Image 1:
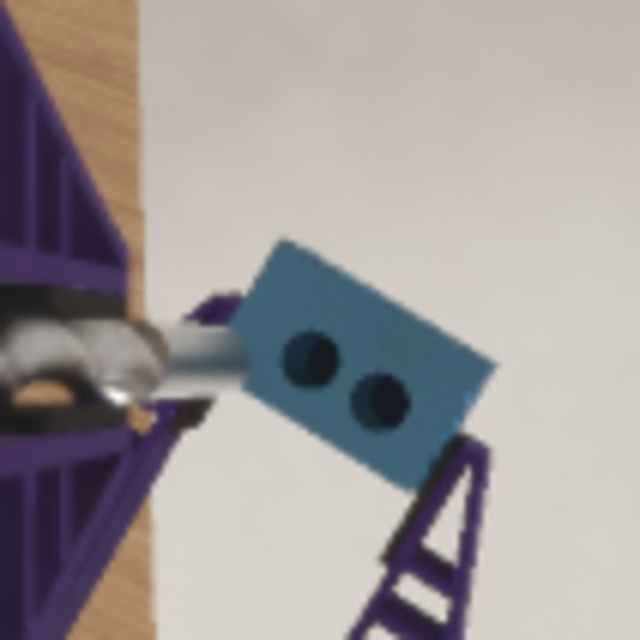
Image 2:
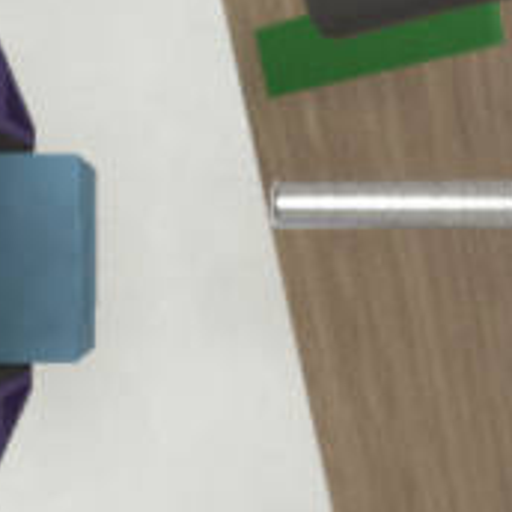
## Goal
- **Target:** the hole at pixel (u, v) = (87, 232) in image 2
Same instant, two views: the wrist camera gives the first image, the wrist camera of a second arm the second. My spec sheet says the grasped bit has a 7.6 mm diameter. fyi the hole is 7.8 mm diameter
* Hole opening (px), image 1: (310, 360)
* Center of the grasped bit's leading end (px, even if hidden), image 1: (218, 360)
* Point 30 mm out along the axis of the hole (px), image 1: (266, 360)
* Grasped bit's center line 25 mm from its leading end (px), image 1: (162, 360)
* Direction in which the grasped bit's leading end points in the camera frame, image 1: [0.13, 0.01, 0.99]
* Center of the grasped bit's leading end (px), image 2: (271, 203)
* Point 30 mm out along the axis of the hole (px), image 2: (273, 234)
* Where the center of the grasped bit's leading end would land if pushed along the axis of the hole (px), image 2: (85, 202)
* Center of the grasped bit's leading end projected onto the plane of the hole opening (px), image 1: (269, 360)

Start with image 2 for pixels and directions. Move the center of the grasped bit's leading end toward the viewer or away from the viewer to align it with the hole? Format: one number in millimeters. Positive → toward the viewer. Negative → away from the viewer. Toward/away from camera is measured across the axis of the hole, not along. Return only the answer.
-2.6

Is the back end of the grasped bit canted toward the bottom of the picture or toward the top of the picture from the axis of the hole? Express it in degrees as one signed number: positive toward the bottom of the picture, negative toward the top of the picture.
0.0
